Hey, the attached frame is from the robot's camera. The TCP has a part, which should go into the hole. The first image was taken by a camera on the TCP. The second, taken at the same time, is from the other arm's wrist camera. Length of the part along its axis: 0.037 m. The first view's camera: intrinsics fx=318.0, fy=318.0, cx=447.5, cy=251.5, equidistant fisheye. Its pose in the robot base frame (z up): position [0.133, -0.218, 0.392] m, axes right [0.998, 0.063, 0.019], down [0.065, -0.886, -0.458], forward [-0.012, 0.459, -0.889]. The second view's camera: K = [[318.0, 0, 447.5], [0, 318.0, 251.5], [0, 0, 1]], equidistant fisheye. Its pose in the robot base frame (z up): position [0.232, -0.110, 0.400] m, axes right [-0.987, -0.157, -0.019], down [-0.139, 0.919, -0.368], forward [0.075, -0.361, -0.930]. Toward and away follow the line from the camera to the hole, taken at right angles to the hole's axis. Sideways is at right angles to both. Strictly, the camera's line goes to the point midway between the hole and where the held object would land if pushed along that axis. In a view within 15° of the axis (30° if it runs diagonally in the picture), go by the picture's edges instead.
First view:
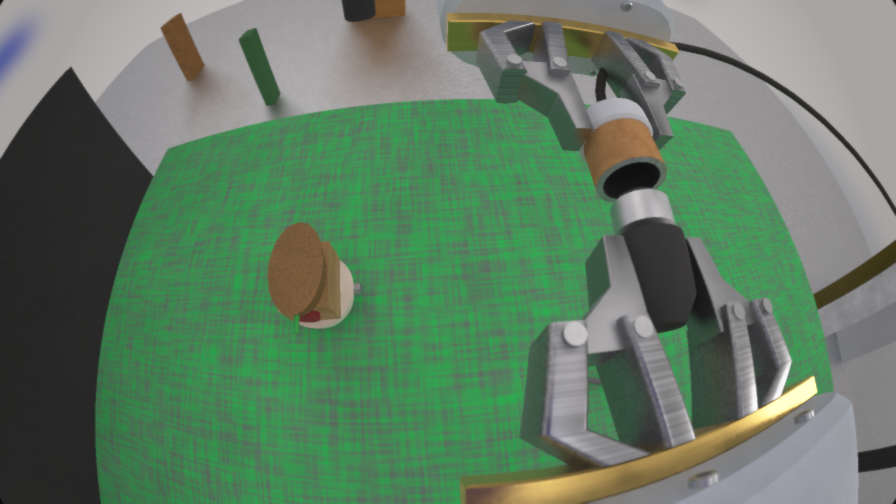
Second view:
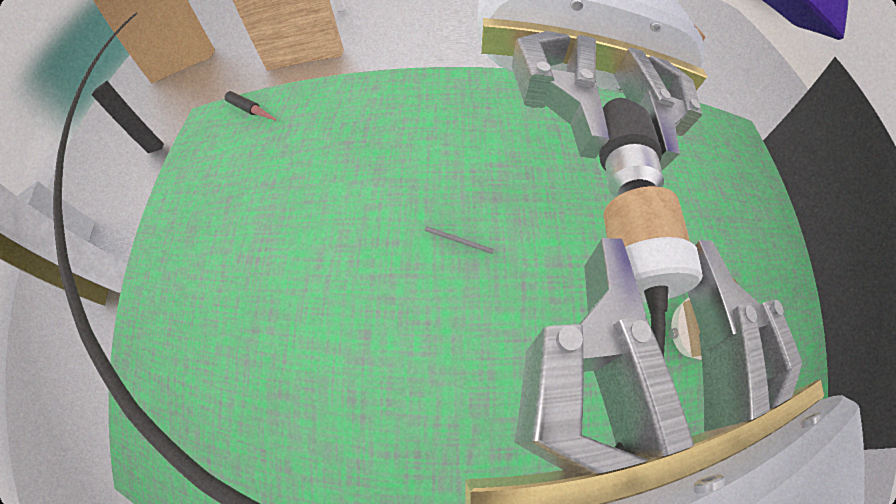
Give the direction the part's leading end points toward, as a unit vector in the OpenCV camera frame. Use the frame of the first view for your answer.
[0.08, -0.91, 0.42]
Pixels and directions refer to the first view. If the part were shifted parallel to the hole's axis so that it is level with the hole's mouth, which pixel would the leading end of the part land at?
x=631, y=181
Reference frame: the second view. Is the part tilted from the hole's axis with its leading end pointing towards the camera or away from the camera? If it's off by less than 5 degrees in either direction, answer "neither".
neither
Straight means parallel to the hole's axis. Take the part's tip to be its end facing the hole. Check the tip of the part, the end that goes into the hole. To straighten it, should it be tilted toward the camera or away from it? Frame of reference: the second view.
Away from it
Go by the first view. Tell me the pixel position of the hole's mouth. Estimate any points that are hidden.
x=632, y=181
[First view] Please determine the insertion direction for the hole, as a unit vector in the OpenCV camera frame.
[-0.01, -0.91, 0.42]
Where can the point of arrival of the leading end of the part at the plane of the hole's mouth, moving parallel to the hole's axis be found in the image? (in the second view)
x=642, y=210
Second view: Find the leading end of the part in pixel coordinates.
x=637, y=192
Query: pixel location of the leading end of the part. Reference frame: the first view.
x=637, y=199
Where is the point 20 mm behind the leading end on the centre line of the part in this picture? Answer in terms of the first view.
x=651, y=263
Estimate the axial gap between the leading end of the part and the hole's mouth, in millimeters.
6.4
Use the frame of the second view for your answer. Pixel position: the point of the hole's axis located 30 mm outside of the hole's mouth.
x=620, y=135
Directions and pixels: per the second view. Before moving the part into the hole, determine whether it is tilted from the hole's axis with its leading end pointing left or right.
left
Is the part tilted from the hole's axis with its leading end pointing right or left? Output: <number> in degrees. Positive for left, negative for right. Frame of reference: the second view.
4.2
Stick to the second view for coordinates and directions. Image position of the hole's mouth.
x=641, y=210
